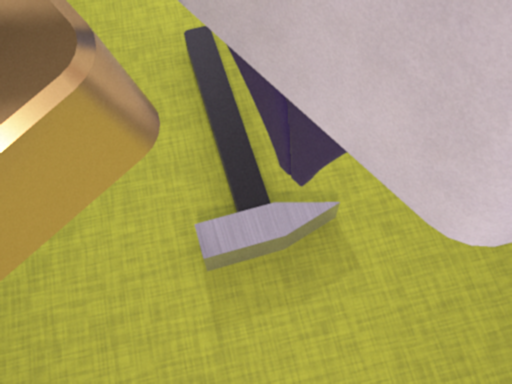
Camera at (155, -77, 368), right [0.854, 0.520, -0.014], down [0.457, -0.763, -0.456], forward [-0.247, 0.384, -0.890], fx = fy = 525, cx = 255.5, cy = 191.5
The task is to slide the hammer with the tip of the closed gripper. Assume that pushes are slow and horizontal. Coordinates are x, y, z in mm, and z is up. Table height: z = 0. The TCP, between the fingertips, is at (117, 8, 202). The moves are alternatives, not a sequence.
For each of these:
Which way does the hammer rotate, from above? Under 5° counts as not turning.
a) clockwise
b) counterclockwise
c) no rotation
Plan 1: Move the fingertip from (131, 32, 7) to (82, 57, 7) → b
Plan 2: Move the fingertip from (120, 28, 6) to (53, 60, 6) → c
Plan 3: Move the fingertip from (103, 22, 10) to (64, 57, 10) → c
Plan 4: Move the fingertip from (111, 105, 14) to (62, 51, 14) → c
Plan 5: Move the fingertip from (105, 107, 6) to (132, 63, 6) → a
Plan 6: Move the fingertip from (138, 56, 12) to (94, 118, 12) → b
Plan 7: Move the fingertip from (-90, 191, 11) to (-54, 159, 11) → c
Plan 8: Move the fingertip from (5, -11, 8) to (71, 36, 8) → b
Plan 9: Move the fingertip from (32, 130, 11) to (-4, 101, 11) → b
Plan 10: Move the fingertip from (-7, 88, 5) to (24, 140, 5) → a
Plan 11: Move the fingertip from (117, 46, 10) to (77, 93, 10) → b
